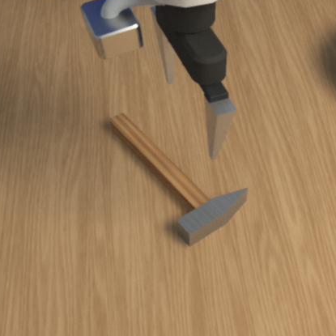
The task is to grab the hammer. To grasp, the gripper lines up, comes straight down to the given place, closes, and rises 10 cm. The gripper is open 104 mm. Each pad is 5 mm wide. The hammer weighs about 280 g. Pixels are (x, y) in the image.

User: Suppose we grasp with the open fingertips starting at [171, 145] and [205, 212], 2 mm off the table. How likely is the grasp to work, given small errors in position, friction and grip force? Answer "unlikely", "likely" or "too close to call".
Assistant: unlikely
